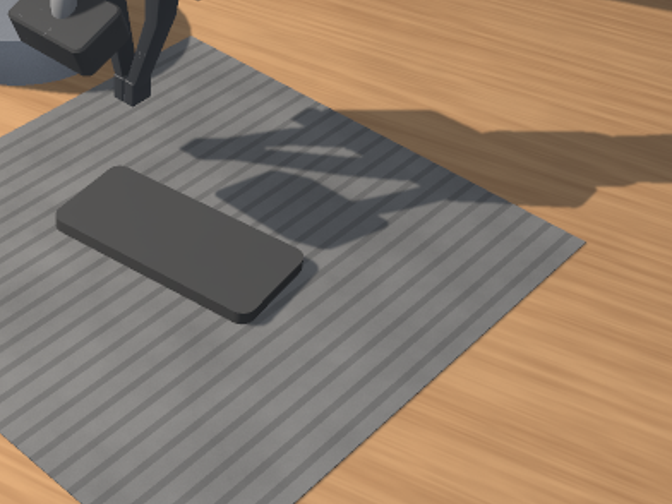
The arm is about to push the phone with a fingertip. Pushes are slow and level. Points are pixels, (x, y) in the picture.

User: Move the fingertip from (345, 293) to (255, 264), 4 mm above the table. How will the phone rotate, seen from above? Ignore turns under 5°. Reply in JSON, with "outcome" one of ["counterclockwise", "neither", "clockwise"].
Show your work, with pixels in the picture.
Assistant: In the picture, it goes mostly left.
The center of mass is at (176, 239).
The push's line passes through the center of mass.
Pushing left, through the center of mass, slides it with almost no turn.
Answer: {"outcome": "neither"}
